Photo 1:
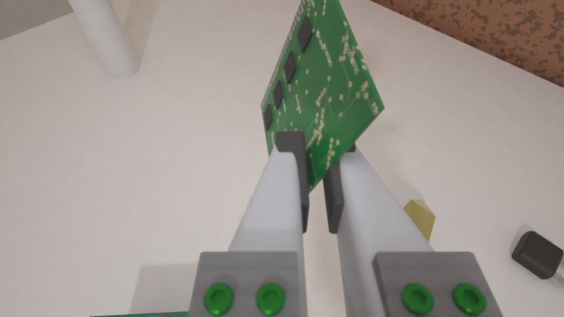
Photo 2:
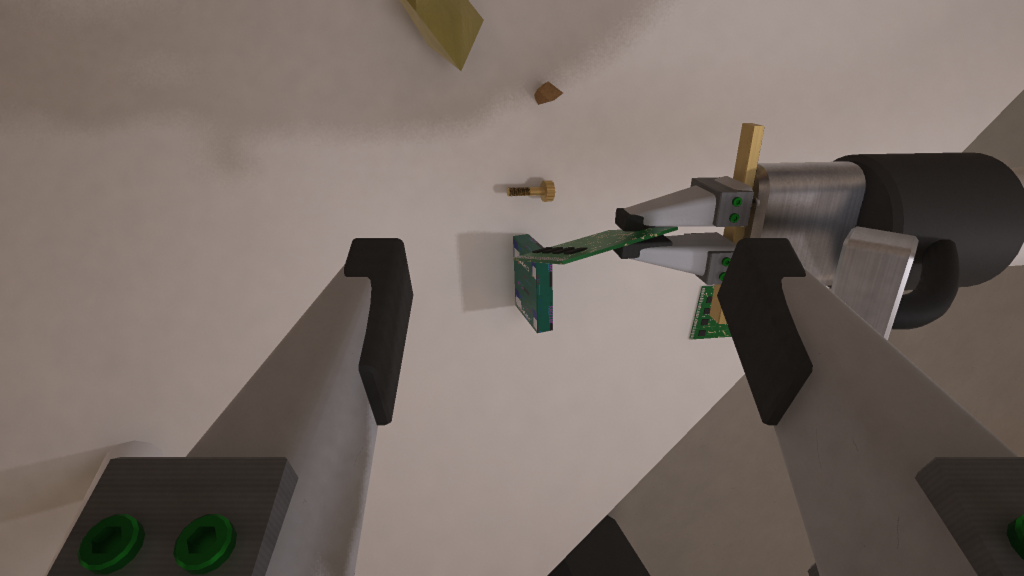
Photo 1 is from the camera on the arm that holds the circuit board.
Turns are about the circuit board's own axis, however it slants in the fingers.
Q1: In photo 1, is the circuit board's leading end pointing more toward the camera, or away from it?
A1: Away
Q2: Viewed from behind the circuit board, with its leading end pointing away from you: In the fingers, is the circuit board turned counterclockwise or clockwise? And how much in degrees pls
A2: 19° clockwise
